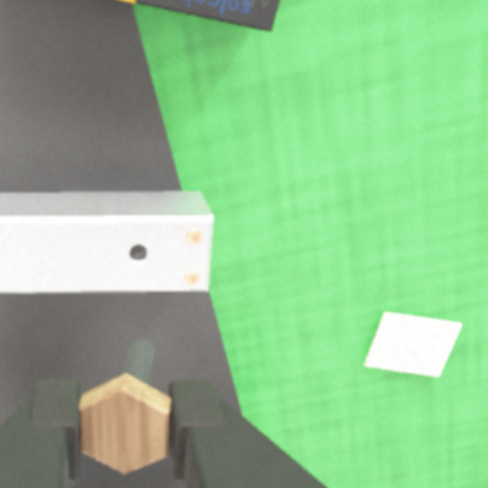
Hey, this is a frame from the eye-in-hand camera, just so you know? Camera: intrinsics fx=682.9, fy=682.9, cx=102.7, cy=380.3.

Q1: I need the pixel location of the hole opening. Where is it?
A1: [138, 253]
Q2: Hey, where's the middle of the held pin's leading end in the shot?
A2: [141, 350]
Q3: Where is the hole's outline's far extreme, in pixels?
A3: [139, 262]
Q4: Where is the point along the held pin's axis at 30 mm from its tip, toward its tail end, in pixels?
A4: [124, 426]
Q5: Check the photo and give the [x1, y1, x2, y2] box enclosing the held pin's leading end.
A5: [129, 339, 153, 361]
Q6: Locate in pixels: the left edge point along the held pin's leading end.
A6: [129, 351]
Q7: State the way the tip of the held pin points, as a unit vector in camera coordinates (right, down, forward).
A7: [0.14, -0.48, 0.87]
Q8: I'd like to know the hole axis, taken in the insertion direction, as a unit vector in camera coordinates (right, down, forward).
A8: [0.00, -0.49, 0.87]
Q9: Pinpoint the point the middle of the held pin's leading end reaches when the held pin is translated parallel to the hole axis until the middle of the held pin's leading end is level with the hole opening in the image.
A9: [130, 247]
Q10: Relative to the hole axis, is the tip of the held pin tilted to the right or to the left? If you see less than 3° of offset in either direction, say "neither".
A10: Right
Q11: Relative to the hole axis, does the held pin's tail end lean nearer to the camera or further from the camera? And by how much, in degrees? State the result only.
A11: Nearer, 1.3°
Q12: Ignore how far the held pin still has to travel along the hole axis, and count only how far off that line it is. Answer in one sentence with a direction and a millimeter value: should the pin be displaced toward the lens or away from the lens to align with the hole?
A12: It should be displaced 2.2 mm away from the lens.
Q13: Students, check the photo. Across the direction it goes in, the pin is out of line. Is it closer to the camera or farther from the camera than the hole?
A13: Closer
